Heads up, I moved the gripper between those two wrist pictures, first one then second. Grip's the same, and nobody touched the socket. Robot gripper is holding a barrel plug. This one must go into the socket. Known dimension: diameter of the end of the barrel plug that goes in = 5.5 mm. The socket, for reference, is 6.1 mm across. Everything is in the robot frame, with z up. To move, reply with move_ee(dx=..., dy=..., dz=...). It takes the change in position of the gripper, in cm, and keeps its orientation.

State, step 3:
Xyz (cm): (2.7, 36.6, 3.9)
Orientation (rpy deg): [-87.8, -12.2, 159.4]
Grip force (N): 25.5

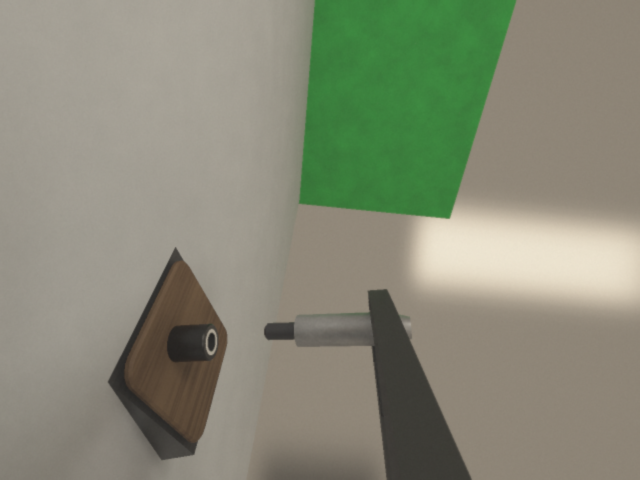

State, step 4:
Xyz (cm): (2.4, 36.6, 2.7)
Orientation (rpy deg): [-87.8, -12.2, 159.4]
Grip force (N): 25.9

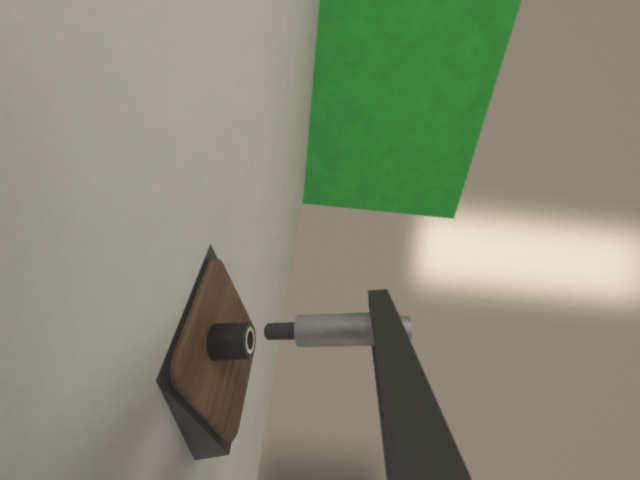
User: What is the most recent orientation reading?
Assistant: [-87.8, -12.2, 159.4]
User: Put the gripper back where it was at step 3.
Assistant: move_ee(dx=0.3, dy=0.0, dz=1.2)
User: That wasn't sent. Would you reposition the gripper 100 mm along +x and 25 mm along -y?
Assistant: move_ee(dx=10.0, dy=-2.5, dz=0.0)
